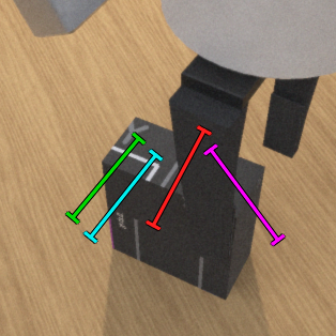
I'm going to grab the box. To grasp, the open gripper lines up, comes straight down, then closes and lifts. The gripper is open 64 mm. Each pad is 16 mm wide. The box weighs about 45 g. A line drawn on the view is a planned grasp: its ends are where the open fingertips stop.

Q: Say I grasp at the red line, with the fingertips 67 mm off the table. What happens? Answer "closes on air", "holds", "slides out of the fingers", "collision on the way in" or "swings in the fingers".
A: holds
